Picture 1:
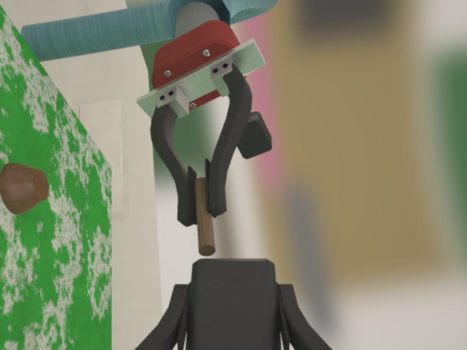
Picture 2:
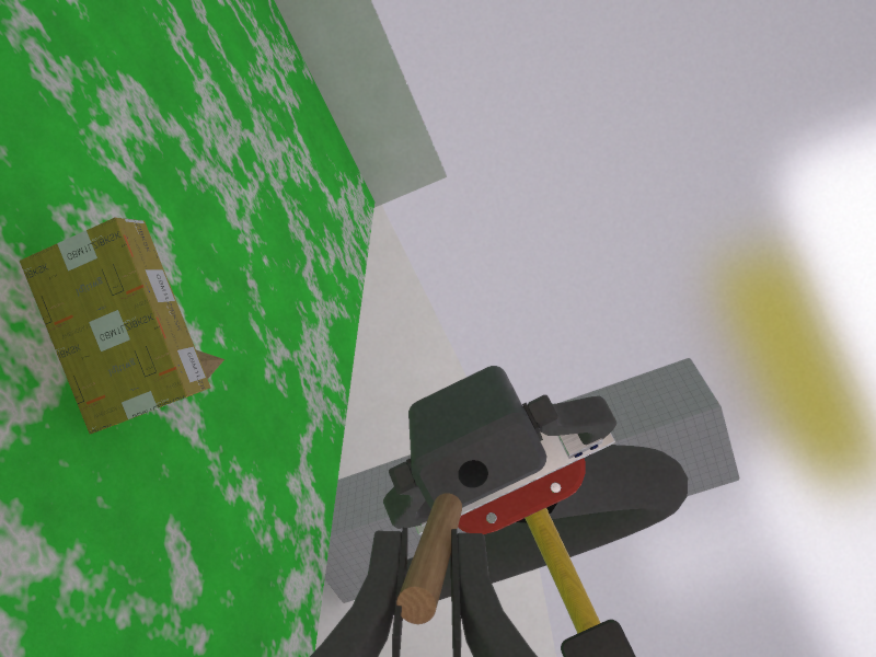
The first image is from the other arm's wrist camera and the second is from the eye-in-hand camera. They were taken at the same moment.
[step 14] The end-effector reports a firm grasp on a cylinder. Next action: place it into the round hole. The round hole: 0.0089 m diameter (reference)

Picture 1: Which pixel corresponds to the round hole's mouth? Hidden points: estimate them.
x=227, y=265

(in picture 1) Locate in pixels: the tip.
x=207, y=250

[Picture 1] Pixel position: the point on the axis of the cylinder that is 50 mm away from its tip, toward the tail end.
x=202, y=186

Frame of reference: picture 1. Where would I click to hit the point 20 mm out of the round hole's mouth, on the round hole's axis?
x=228, y=230

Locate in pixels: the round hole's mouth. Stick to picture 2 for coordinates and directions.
x=473, y=474

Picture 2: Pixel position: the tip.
x=447, y=507

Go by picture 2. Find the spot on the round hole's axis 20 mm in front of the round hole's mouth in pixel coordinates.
x=481, y=508

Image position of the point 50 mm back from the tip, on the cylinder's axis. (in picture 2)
x=419, y=595

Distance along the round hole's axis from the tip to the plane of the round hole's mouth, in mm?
6.6 mm

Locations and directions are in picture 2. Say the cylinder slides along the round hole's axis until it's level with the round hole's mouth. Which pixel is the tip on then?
x=446, y=496

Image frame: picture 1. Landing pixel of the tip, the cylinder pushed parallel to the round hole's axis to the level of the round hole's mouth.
x=206, y=263

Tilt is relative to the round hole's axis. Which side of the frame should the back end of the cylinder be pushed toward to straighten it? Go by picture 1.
Right

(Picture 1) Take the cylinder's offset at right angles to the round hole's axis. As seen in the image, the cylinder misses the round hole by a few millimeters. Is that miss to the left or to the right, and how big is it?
To the left, 10.3 mm

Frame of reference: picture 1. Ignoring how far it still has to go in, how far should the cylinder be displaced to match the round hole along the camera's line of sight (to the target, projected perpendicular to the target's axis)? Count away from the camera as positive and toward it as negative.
+2.2 mm

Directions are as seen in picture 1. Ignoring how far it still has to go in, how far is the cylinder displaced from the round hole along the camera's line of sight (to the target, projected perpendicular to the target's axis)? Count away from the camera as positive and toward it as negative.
-2.2 mm

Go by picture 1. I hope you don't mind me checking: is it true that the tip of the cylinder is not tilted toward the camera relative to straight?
No

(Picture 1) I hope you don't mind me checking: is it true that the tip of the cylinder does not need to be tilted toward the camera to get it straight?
Yes

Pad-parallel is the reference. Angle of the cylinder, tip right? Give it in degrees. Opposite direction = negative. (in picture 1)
8

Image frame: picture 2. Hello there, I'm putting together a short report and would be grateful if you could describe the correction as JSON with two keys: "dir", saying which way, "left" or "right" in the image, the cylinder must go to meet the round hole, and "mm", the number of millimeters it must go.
{"dir": "right", "mm": 9.1}

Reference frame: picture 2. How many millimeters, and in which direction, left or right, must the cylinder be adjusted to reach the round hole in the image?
9.1 mm, right
